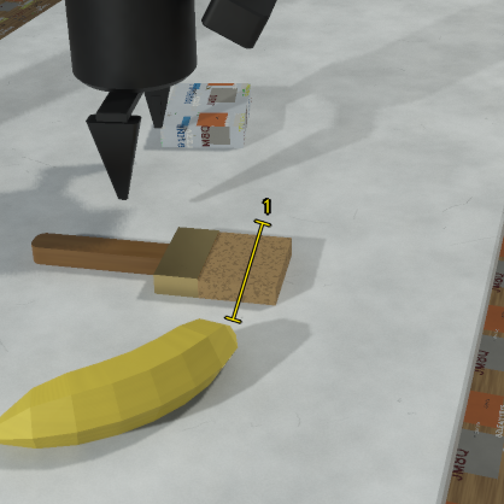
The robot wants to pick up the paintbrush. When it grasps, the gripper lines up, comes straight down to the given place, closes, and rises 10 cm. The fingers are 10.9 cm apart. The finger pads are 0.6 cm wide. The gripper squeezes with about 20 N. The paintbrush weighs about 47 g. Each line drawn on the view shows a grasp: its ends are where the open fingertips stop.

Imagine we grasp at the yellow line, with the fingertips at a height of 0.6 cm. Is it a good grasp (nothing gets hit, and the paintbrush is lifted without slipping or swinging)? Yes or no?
Yes
